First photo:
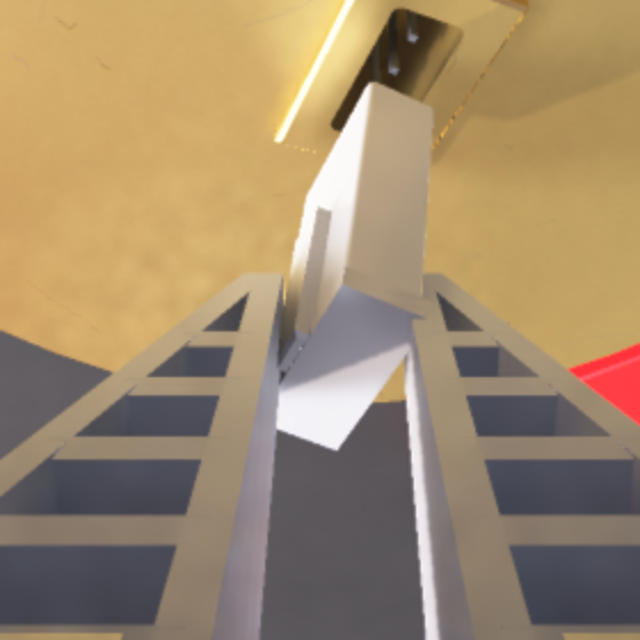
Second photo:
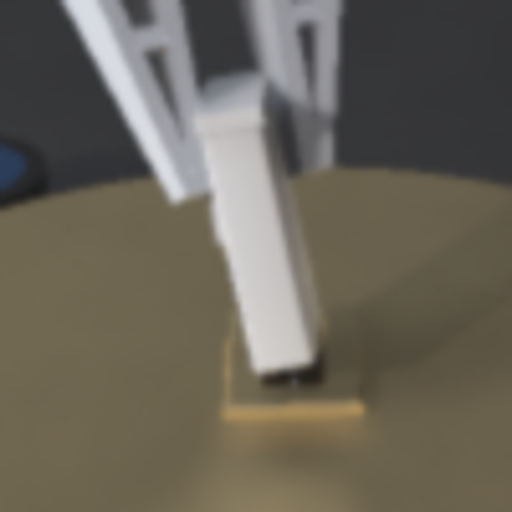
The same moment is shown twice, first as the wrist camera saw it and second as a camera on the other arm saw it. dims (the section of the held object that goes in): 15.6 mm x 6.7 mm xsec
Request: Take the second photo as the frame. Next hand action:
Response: Tilt the held object's rear end 9° right and 8° to the near side, pivoting on its leading end. Move the held object 6 mm to the far side. Then push it straight in.
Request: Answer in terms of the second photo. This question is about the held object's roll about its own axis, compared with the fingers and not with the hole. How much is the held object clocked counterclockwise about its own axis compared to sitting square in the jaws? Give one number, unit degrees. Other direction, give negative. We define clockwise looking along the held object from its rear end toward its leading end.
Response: -24
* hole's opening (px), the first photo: (394, 81)
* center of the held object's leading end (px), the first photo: (368, 155)
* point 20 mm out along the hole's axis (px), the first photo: (400, 242)
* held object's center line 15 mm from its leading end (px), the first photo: (354, 254)
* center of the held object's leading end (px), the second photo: (289, 343)
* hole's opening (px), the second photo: (293, 352)
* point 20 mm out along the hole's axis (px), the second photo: (283, 194)
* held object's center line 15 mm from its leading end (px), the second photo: (260, 218)
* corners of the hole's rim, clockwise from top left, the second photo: (264, 321), (325, 319), (325, 385), (260, 388)
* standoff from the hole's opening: 4 mm
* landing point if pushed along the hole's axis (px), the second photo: (291, 378)
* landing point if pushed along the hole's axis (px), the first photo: (367, 123)
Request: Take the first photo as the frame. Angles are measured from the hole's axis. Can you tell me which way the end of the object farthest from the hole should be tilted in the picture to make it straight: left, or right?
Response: Right
